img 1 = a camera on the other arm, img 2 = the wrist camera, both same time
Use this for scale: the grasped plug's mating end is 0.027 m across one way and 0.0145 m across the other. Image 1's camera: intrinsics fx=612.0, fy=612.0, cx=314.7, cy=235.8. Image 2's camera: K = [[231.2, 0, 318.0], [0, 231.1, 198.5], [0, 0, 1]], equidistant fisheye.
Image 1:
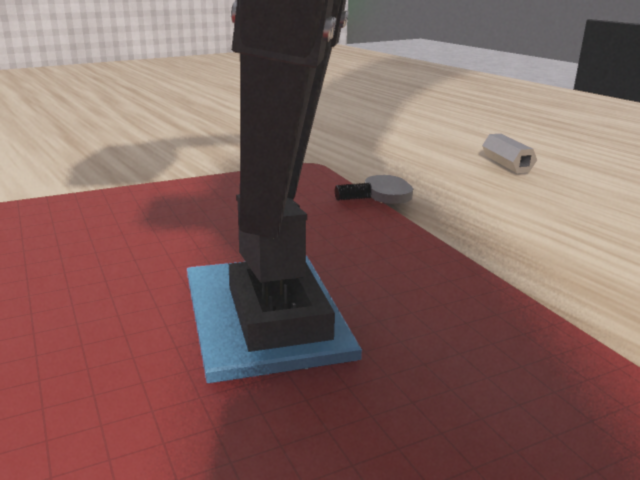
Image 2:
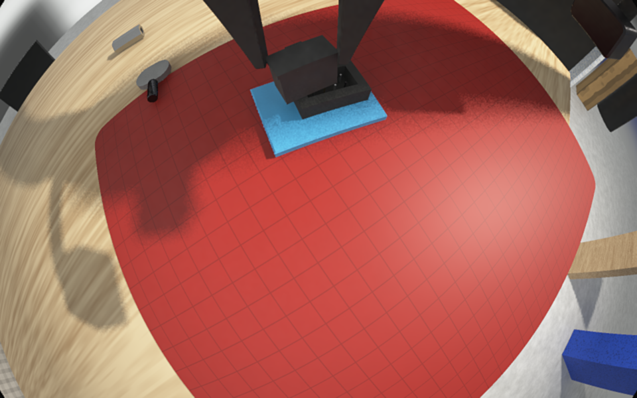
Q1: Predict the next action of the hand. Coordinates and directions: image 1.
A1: Swing the grasped plug's top 5° to the near side, pivoting on its leading end. Twist it 5° clockwise, as seen from its top. Shift the grasped plug 2 mm right and 12 mm to the near side. Then guide it straight in.
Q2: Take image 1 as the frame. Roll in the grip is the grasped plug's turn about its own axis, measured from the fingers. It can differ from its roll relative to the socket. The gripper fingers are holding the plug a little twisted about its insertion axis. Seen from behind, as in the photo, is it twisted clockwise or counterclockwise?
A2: Counterclockwise
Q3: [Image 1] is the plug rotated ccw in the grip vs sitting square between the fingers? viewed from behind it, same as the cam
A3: yes
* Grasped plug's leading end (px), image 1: (270, 264)
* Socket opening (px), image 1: (277, 286)
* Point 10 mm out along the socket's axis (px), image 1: (277, 257)
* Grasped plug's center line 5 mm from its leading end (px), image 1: (270, 250)
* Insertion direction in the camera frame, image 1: [-0.02, 0.91, 0.42]
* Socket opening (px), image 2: (327, 80)
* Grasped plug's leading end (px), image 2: (305, 83)
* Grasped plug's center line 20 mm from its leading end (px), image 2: (301, 54)
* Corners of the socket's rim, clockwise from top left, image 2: (297, 77), (345, 65), (358, 84), (308, 97)
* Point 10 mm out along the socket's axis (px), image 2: (329, 66)
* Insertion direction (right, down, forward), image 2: [-0.04, 0.24, 0.97]
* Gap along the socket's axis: 2 mm
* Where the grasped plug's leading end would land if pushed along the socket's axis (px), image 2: (305, 86)
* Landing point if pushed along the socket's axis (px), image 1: (270, 269)
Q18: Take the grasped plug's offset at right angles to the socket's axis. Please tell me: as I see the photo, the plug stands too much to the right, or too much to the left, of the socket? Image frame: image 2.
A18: Too much to the left
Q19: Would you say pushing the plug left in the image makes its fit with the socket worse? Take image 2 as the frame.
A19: Yes
